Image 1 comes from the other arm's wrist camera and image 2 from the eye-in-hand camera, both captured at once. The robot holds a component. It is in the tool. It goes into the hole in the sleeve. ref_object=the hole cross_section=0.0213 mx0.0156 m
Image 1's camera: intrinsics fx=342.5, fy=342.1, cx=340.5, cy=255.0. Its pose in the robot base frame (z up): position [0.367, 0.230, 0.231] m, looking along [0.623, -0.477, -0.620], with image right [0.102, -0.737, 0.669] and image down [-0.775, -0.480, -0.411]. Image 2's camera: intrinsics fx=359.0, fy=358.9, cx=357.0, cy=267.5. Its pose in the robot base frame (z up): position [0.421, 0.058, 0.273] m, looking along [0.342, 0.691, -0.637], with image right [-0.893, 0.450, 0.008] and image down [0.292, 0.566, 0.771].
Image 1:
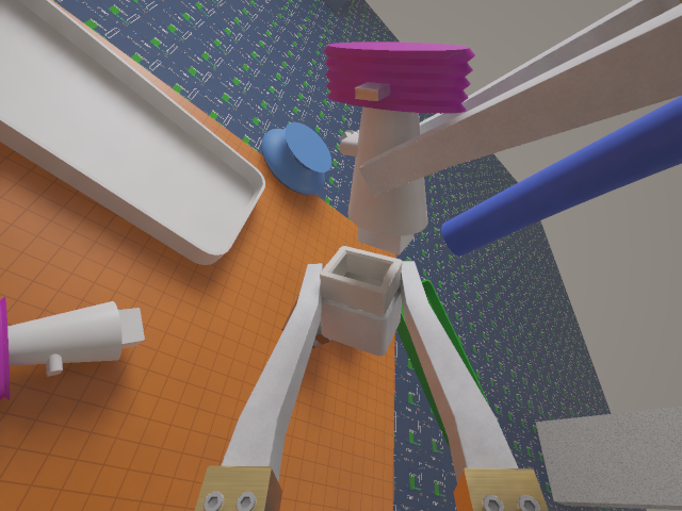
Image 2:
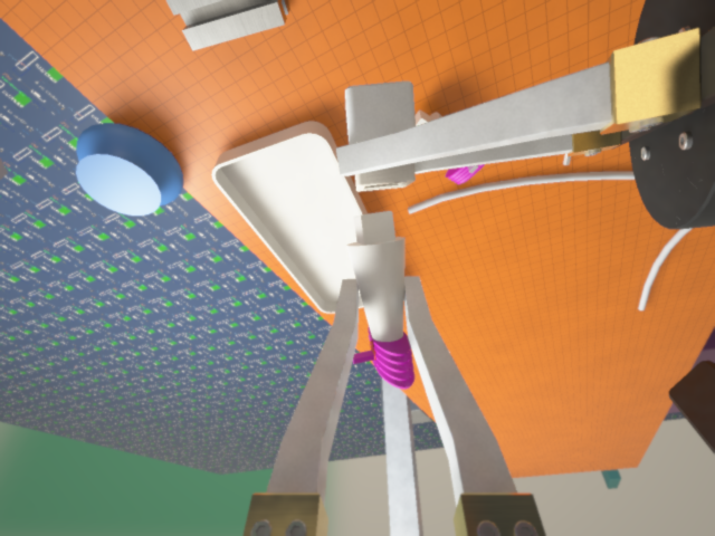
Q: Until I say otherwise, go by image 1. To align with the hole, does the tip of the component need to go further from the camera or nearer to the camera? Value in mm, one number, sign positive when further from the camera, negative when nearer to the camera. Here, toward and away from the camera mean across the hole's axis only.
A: -3.6
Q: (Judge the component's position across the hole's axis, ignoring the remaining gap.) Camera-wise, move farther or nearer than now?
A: Nearer
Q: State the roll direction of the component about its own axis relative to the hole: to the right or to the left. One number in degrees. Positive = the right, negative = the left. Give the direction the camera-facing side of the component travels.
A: -9
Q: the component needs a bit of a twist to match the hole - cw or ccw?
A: ccw
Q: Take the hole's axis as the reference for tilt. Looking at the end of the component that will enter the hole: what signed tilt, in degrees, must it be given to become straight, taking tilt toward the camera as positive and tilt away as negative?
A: 2°
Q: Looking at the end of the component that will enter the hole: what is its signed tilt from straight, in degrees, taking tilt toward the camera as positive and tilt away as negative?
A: -2°
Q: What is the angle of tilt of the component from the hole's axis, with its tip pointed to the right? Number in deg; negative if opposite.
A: +1
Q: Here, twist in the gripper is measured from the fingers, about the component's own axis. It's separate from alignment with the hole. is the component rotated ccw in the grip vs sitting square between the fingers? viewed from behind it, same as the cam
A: no
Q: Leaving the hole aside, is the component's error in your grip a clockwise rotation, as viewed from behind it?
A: Yes
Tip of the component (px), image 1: (385, 240)
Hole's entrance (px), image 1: (361, 266)
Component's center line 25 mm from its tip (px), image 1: (387, 185)
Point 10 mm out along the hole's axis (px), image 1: (361, 247)
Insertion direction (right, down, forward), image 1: [0.03, 0.81, 0.59]
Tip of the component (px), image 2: (371, 213)
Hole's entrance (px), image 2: (383, 186)
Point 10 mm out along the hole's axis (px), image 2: (385, 209)
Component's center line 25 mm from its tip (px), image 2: (379, 271)
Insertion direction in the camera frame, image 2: [-0.09, -0.99, -0.14]
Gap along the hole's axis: 11.3 mm
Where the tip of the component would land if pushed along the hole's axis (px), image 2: (369, 186)
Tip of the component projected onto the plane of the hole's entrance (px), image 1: (384, 262)
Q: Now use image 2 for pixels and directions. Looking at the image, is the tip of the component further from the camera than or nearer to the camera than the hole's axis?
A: Nearer
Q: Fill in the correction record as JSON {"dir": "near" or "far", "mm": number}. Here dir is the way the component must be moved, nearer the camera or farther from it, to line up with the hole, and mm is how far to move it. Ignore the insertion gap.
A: {"dir": "far", "mm": 8.5}
